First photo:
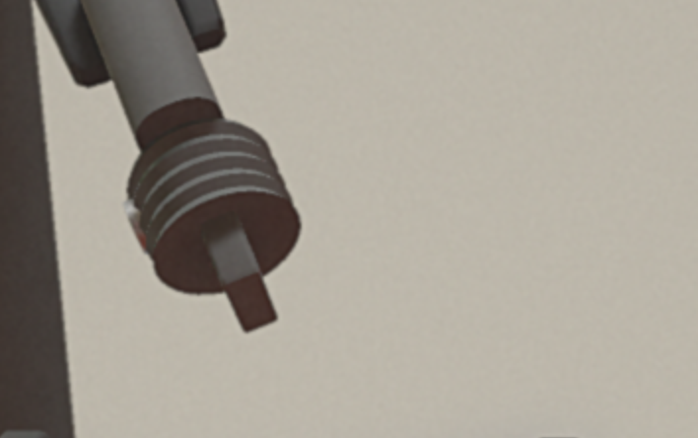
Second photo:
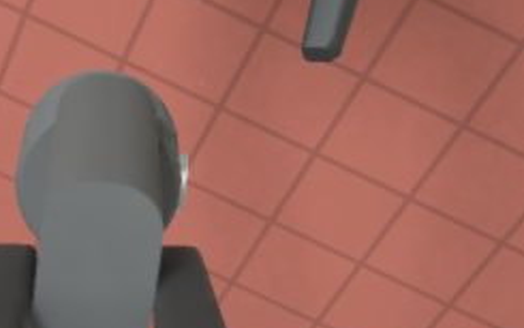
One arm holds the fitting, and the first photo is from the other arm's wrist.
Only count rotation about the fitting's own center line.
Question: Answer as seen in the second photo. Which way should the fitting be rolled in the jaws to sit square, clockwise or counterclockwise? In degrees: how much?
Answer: 6° counterclockwise

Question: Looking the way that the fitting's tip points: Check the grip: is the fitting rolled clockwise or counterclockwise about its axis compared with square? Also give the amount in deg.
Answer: 6° clockwise

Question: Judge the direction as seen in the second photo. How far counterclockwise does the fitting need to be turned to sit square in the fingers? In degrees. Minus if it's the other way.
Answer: 6

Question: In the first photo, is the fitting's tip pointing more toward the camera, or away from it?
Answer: Toward
